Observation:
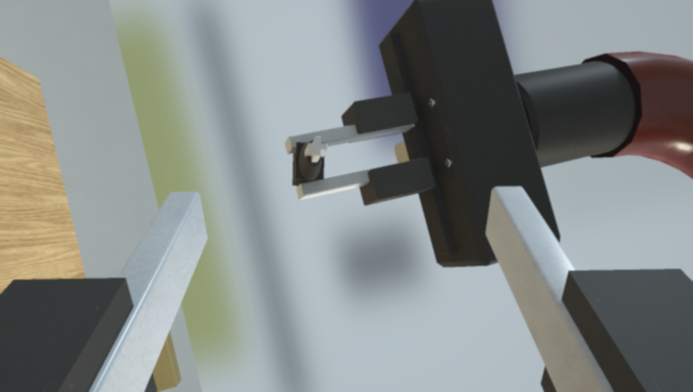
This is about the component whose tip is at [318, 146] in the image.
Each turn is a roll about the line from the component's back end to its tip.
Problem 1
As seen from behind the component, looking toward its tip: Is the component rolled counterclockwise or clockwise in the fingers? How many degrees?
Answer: Counterclockwise, 15°
